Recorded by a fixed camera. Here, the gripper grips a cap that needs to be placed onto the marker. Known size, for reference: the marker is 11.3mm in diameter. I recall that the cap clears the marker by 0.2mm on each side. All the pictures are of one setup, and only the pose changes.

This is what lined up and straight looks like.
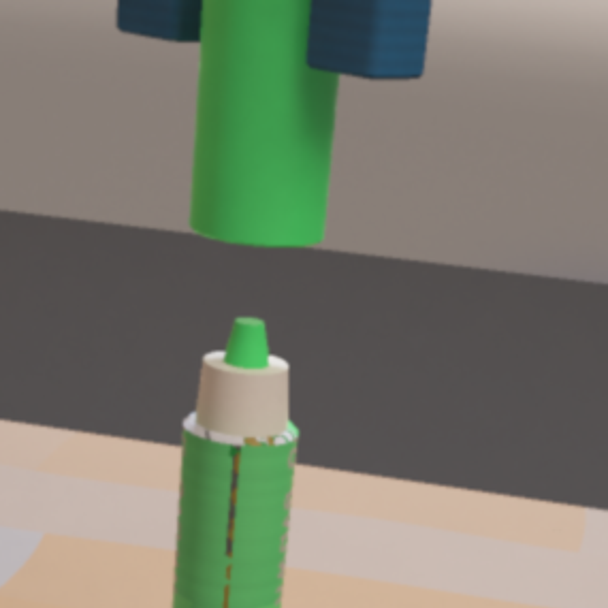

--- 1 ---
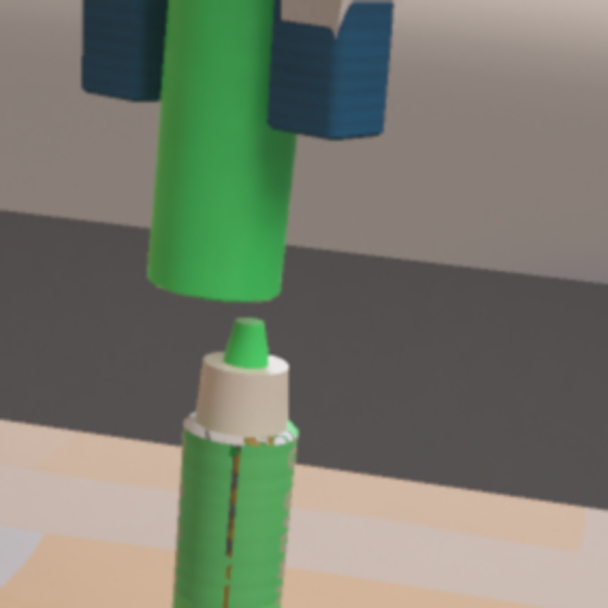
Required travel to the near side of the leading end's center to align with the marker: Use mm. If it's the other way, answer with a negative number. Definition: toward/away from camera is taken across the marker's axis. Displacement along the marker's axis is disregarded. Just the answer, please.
0.3
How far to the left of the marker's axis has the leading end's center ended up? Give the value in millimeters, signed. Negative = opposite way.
4.5

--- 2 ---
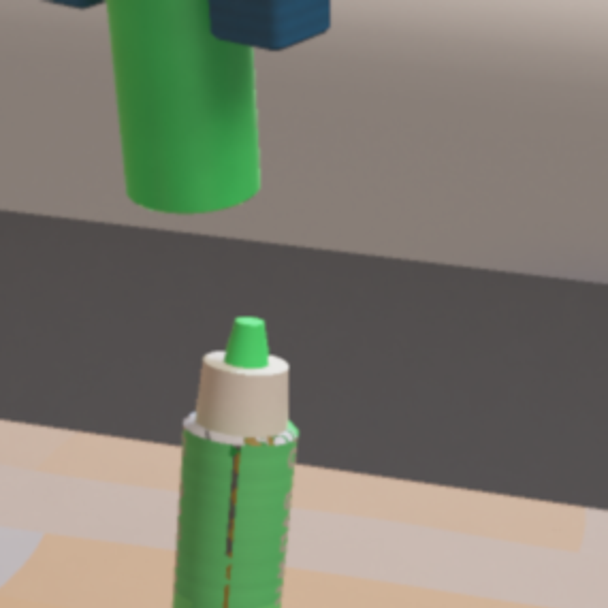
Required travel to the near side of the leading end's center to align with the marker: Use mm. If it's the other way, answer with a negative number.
3.8
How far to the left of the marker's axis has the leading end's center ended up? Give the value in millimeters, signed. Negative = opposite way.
7.6

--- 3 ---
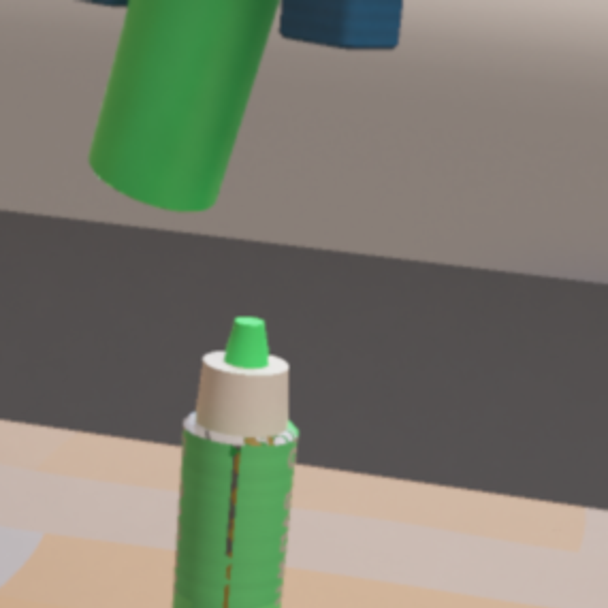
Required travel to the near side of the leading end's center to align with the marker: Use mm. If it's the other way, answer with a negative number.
6.7
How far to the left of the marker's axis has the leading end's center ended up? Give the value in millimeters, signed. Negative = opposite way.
12.4

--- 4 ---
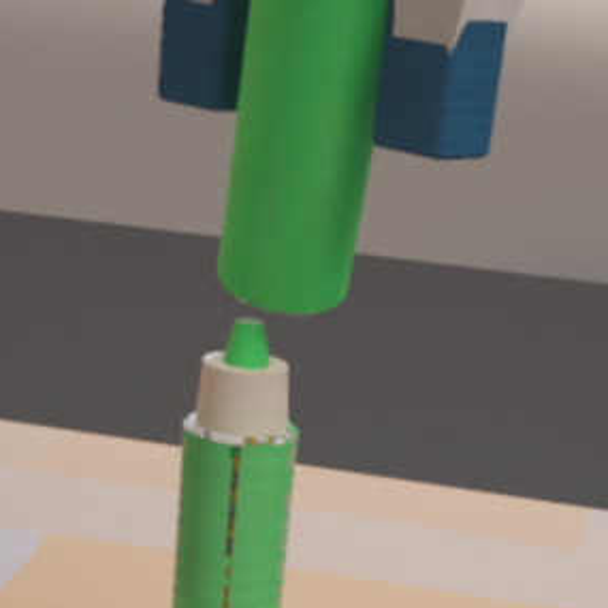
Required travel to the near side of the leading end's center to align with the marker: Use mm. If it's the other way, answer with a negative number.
3.5
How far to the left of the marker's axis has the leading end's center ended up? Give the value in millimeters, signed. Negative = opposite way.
-3.5

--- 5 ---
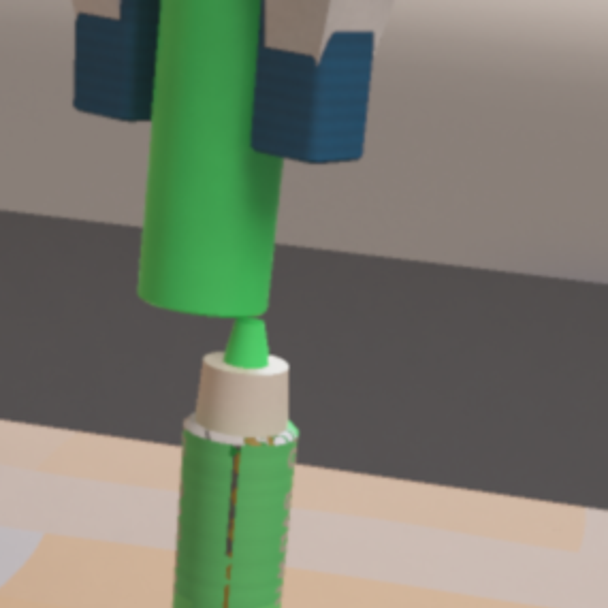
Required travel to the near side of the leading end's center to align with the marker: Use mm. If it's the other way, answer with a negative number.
4.8
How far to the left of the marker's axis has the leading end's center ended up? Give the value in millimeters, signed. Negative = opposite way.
5.8

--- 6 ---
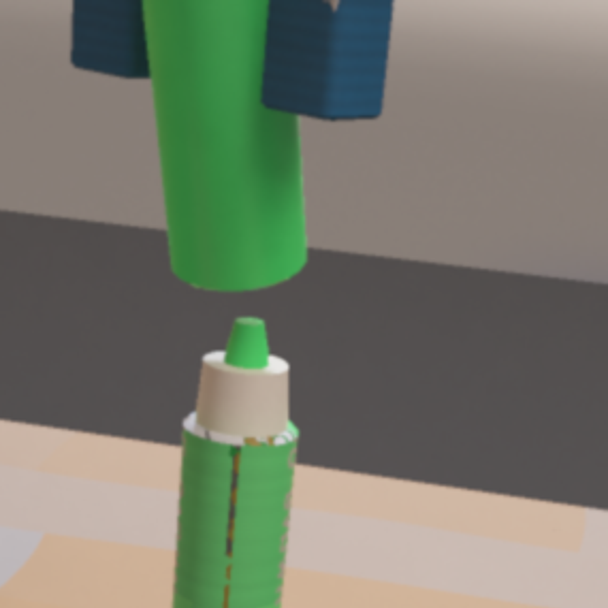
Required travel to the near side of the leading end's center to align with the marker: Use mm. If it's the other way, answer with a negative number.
-2.0
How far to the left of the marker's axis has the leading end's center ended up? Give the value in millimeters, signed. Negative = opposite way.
1.7

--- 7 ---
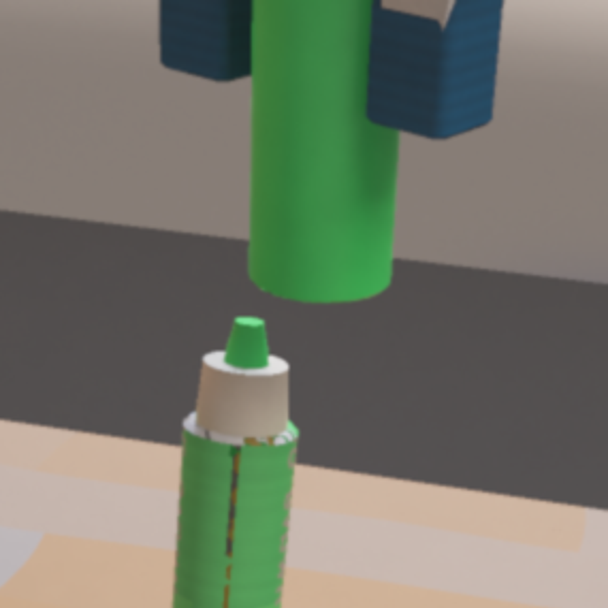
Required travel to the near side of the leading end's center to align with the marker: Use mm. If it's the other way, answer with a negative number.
-12.1
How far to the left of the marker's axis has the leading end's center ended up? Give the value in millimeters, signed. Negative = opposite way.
-7.5
